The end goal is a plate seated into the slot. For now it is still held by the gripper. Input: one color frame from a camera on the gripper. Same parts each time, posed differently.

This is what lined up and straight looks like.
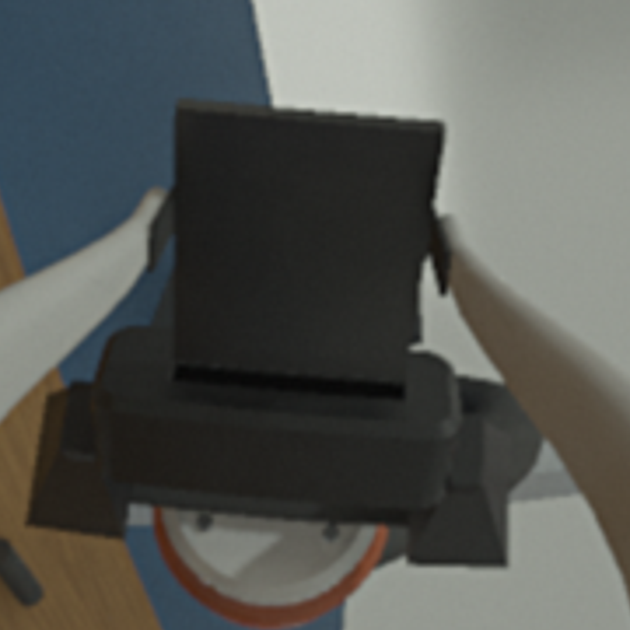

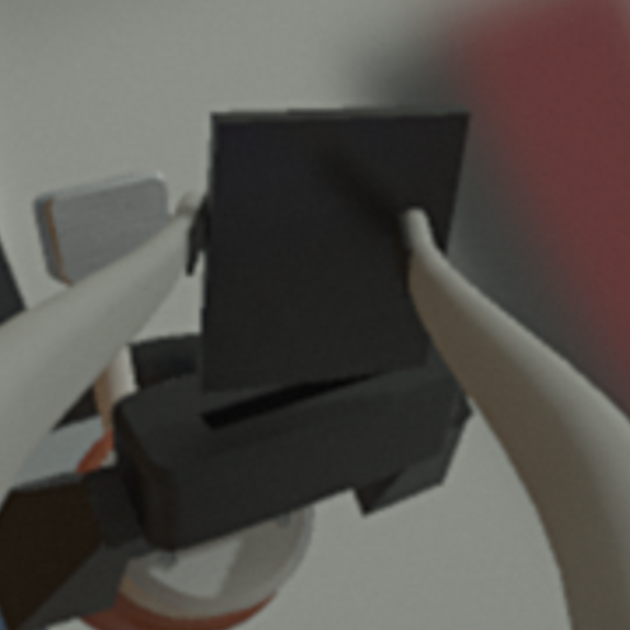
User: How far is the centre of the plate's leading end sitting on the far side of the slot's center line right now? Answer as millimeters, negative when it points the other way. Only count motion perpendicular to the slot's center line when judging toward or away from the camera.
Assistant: -4.3
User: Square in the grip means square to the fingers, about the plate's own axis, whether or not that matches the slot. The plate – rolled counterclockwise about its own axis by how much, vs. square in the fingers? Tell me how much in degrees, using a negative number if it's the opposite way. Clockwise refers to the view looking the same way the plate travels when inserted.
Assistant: 19.3
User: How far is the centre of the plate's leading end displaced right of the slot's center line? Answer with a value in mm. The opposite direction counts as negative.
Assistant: 0.7
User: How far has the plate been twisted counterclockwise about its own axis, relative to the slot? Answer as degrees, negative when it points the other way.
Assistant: -12.6
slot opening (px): (309, 388)
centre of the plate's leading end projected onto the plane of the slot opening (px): (311, 403)
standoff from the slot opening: 7.8 mm

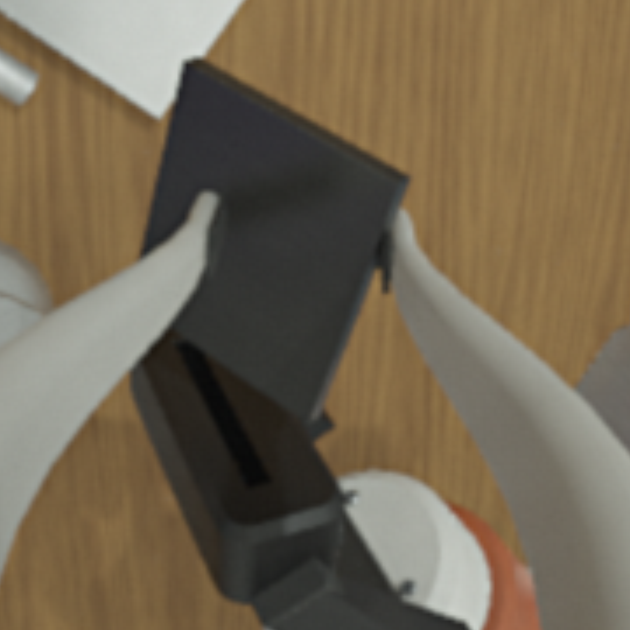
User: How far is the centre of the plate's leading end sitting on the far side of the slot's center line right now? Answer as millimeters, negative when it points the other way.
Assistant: -2.9
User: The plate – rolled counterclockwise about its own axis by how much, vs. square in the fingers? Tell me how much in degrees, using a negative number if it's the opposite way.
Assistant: -31.6
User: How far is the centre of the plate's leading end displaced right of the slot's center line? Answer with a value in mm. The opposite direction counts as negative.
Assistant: 0.3
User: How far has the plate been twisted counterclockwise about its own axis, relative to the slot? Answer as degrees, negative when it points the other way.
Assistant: 32.2
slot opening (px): (219, 406)
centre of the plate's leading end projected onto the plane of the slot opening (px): (221, 416)
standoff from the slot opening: 16.9 mm

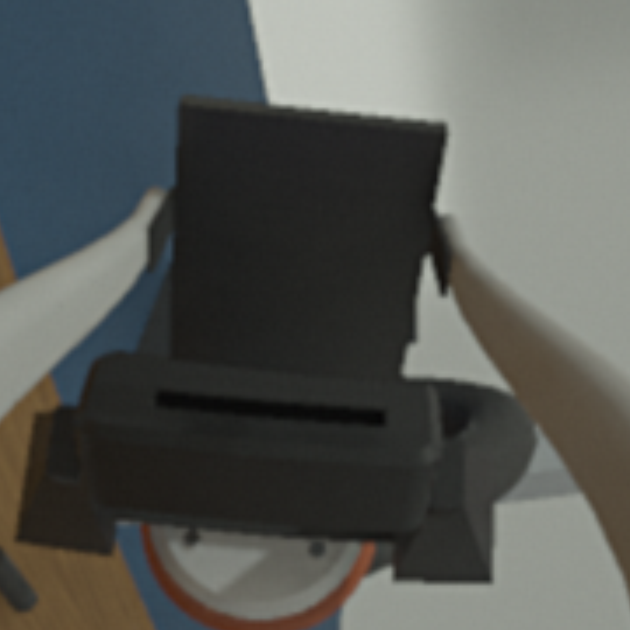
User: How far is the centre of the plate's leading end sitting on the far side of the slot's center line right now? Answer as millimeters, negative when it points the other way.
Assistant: 1.6
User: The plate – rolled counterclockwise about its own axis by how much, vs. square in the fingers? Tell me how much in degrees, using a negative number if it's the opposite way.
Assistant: 0.0
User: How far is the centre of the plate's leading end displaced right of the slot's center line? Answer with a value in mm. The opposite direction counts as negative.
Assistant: 2.4
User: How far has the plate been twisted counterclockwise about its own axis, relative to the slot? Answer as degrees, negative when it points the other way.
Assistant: -0.2
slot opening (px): (270, 408)
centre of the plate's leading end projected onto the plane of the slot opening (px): (282, 403)
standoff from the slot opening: 10.0 mm

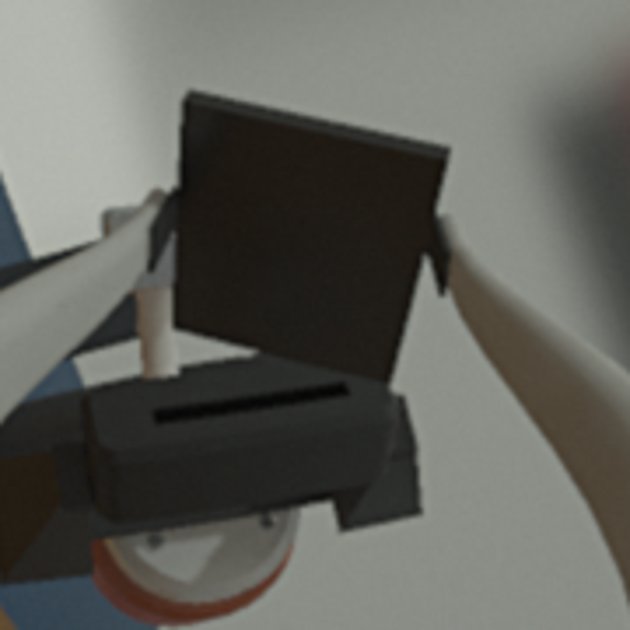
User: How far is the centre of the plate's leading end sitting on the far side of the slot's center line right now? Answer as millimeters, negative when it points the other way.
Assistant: -16.1
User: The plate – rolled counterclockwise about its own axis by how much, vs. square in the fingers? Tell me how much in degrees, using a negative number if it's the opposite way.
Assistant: -9.7
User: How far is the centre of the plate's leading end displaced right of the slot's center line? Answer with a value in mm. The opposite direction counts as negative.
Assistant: 5.5
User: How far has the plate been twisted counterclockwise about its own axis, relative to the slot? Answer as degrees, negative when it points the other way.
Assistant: -29.5
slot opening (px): (252, 402)
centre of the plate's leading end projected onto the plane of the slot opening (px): (274, 455)
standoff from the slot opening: 29.9 mm

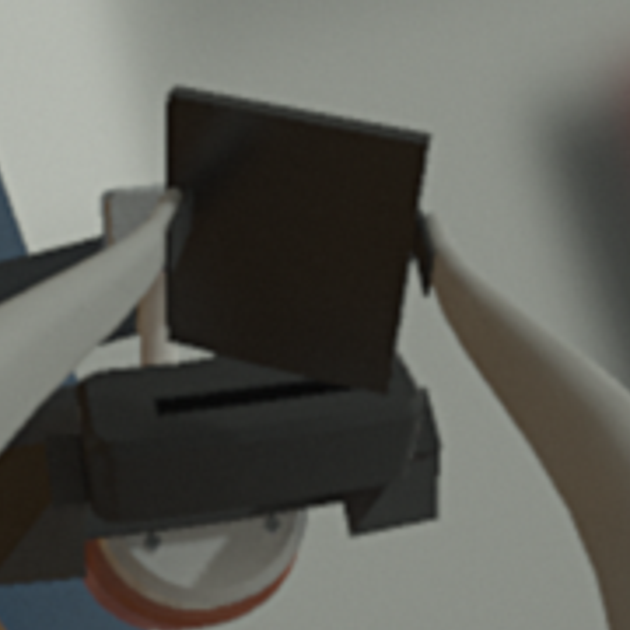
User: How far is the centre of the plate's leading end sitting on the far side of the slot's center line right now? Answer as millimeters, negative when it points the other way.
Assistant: -7.0
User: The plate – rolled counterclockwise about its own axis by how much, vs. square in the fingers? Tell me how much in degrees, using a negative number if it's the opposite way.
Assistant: -12.7
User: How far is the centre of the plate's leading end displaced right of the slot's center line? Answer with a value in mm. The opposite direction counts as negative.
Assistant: 1.9
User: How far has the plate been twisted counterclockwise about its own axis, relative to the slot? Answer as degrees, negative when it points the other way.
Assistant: -32.1
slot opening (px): (264, 393)
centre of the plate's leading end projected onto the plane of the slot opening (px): (272, 417)
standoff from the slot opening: 14.6 mm

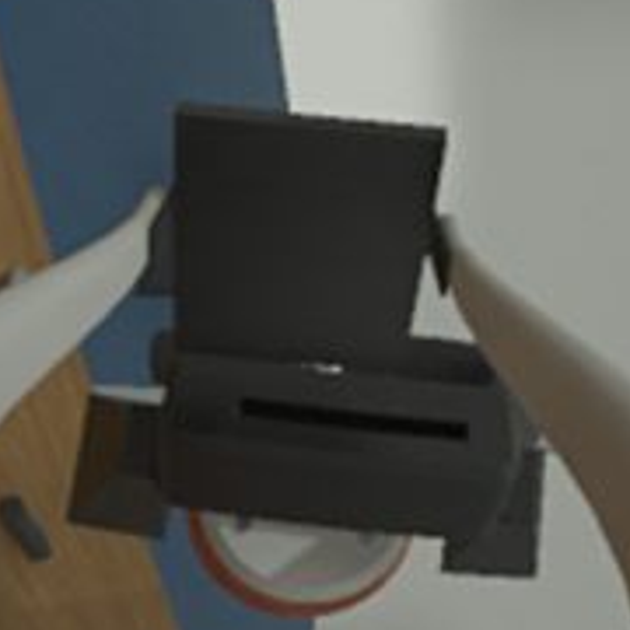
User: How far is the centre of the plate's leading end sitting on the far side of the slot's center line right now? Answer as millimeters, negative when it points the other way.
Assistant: 4.5
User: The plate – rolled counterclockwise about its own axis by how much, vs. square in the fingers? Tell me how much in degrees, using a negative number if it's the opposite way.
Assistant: -0.1
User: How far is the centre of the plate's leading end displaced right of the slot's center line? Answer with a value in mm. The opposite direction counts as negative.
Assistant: -14.9
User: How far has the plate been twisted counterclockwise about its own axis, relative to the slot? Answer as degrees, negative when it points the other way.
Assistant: 1.1
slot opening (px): (354, 419)
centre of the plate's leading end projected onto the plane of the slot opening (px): (283, 389)
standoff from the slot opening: 9.4 mm

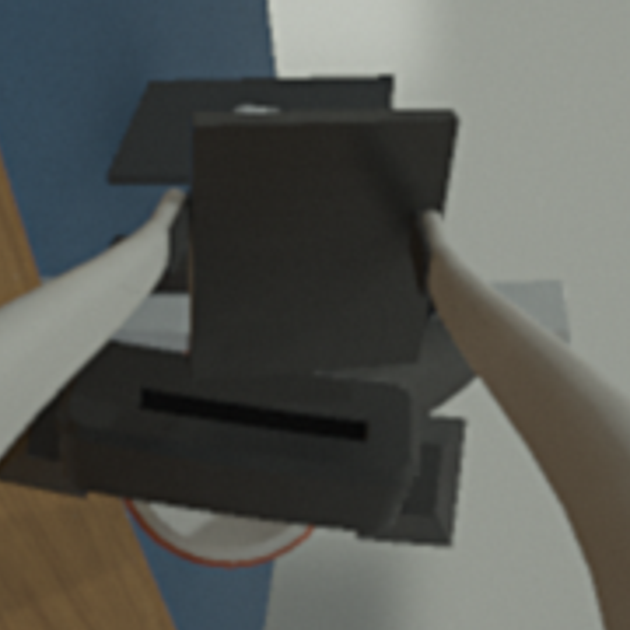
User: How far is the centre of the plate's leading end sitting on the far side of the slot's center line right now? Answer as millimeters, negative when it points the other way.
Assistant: 5.9
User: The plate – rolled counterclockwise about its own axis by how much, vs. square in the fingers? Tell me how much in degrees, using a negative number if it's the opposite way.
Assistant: 13.3
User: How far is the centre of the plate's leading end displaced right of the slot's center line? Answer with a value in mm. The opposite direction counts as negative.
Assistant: 7.5
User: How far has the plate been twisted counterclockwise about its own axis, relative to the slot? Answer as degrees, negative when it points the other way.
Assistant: 13.3
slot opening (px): (253, 415)
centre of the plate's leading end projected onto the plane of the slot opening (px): (295, 400)
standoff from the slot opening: 11.7 mm
